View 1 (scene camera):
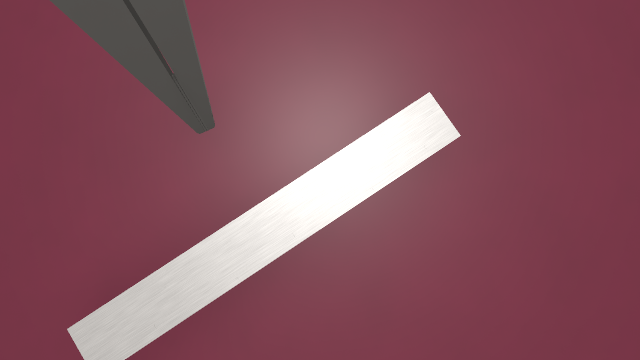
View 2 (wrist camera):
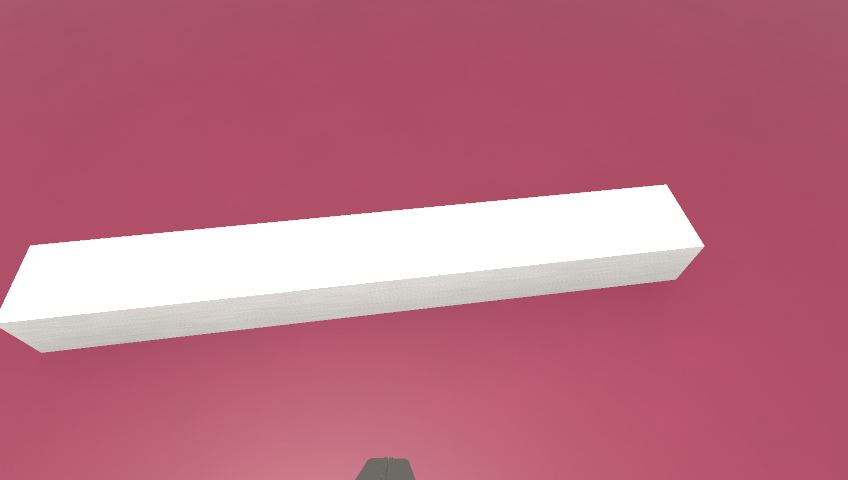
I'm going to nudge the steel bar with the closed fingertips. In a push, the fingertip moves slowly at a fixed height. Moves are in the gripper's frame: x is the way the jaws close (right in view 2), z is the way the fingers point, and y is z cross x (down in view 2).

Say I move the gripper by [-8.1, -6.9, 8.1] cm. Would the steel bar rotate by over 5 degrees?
Yes.
